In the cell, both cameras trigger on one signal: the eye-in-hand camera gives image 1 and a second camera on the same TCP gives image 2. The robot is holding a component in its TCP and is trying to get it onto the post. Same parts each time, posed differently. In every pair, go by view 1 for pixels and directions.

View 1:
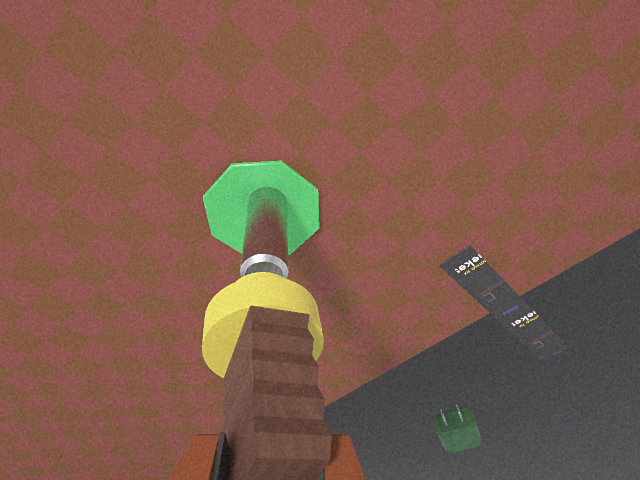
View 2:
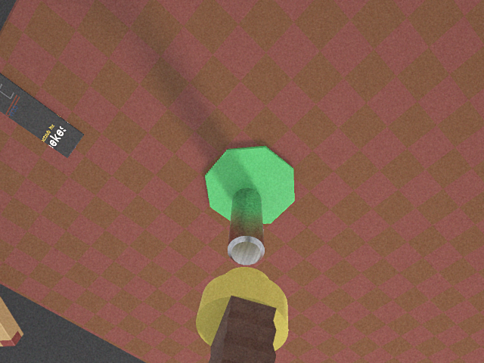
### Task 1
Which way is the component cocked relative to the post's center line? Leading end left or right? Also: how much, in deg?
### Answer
4° left
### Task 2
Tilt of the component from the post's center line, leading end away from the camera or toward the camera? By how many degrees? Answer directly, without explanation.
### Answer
2° away
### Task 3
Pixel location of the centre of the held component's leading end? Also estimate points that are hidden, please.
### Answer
(261, 296)
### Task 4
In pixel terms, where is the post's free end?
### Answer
(264, 275)

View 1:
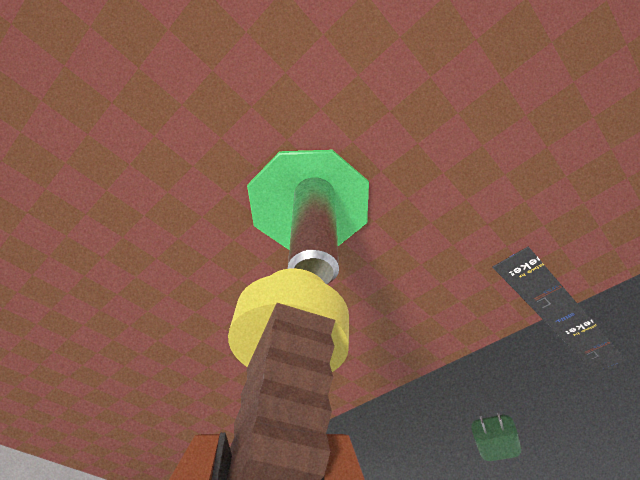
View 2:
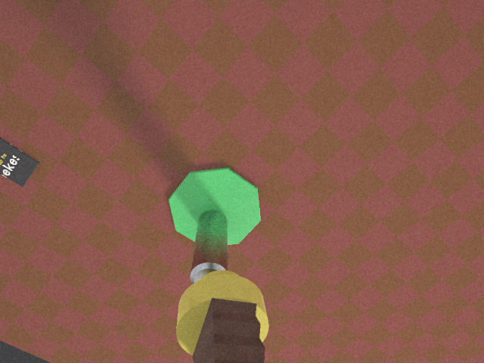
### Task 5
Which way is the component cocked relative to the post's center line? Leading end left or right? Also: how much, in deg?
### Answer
4° right
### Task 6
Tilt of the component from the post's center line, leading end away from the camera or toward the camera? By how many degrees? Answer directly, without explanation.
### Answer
1° away
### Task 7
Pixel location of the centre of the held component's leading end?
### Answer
(296, 292)
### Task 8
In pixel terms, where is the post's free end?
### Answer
(313, 273)

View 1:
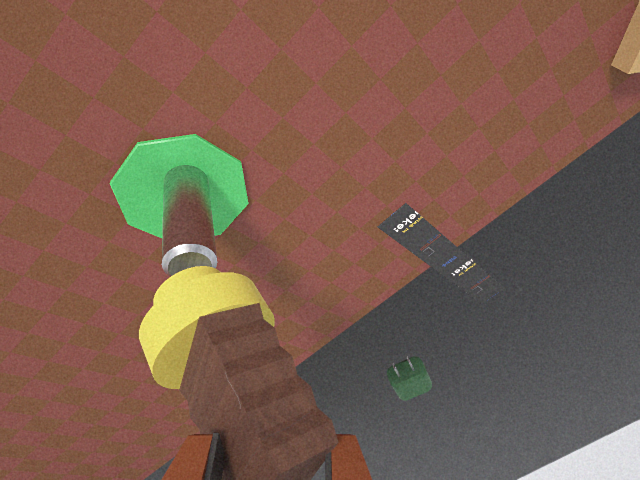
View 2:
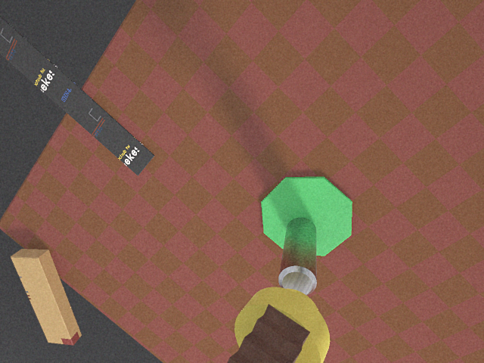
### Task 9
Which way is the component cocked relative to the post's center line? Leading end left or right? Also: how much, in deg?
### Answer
18° left
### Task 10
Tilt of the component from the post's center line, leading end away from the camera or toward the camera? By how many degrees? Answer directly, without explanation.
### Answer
2° toward
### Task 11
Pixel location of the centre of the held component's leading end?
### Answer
(189, 291)
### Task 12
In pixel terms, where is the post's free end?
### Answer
(190, 267)

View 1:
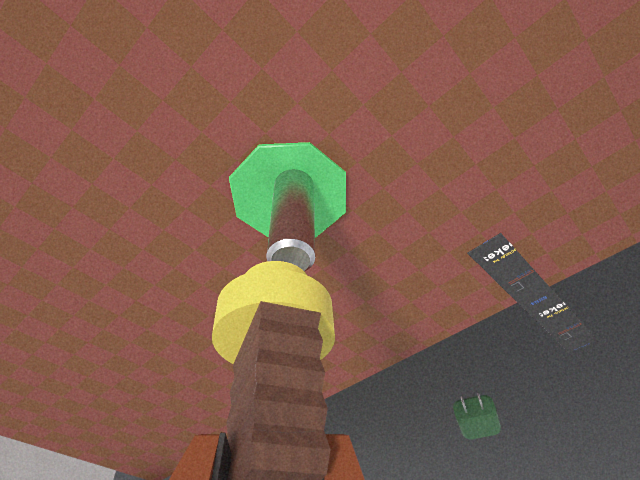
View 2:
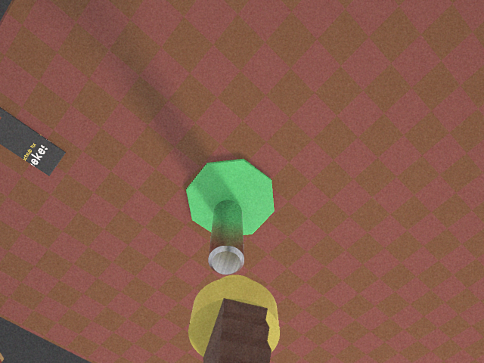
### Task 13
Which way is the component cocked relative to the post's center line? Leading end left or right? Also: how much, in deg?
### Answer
2° left
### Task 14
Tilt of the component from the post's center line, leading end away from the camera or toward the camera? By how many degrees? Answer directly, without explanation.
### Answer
2° toward
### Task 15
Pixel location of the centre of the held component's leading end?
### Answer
(276, 283)
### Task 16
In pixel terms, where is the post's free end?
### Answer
(290, 260)

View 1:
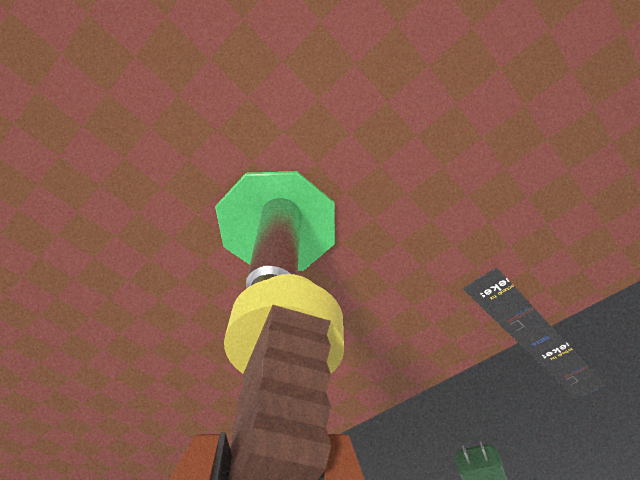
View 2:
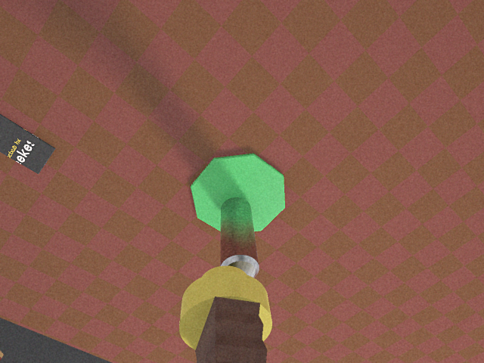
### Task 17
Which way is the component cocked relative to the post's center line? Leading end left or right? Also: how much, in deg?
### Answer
1° right
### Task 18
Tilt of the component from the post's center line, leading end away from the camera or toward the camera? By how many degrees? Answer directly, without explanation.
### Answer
0°
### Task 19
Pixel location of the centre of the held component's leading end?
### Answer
(289, 298)
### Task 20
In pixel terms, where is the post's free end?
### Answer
(270, 289)

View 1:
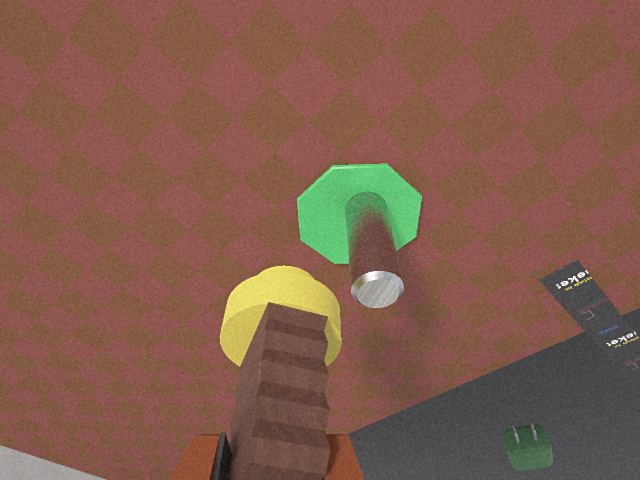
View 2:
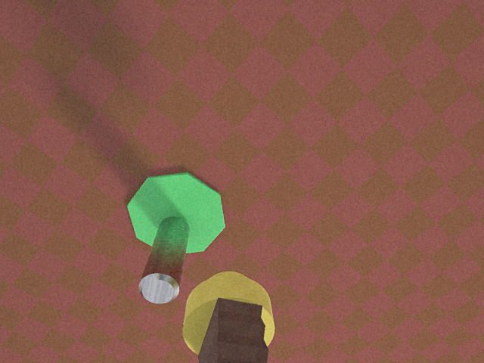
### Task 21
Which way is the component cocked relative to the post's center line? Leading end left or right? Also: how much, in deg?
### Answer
0°
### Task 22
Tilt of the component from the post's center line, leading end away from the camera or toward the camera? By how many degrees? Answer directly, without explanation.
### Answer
0°
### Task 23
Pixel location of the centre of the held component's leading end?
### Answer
(285, 289)
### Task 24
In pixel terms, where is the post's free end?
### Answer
(378, 294)
